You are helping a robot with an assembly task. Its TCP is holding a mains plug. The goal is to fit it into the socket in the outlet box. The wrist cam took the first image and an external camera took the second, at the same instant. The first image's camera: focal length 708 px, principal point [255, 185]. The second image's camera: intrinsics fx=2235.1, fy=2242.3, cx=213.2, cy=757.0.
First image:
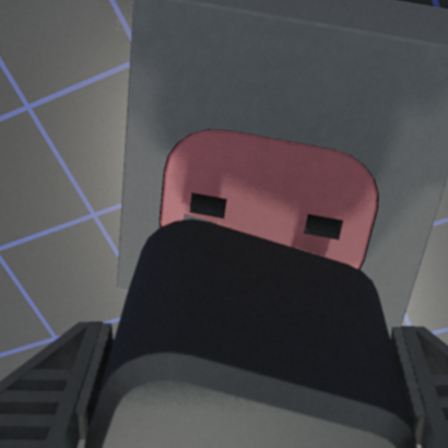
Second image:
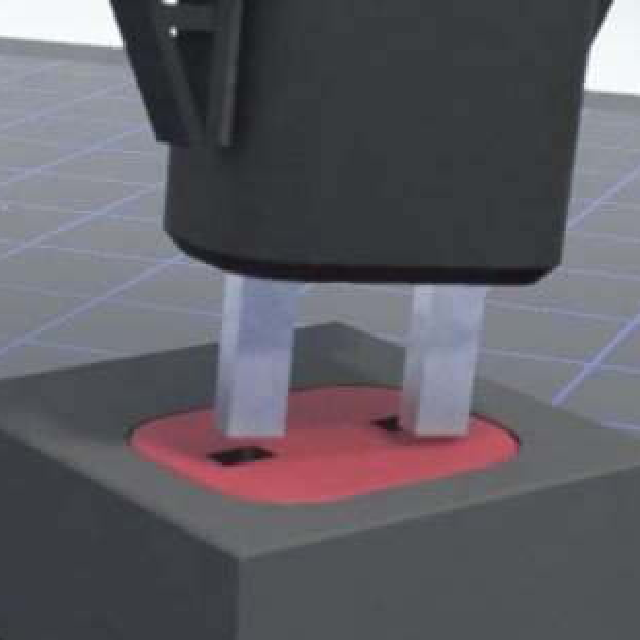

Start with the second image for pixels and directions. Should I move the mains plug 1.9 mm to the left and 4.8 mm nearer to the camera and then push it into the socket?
No. That move goes the wrong way. Tilt the mains plug's rear end 3° to the left and 6° nearer to the camera, pivoting on its tip. Turn it 11° anticlockwise, as seen from its rear end. Shift the mains plug 1.9 mm to the left and 4.8 mm further from the camera. Then push it straight in.
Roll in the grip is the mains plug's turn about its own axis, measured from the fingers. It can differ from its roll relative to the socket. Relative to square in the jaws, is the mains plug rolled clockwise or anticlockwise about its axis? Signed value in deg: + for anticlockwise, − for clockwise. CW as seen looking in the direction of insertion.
-19
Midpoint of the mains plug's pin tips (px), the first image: [253, 242]
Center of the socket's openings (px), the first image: [265, 216]
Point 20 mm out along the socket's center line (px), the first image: [252, 278]
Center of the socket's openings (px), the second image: [323, 438]
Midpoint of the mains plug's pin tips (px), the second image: [341, 435]
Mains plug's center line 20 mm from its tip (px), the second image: [362, 245]
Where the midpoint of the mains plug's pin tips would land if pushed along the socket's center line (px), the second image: [340, 453]
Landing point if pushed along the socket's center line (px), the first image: [254, 237]
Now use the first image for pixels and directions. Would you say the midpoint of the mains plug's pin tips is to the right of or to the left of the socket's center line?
Left
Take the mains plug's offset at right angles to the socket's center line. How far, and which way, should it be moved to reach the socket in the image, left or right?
1.3 mm right
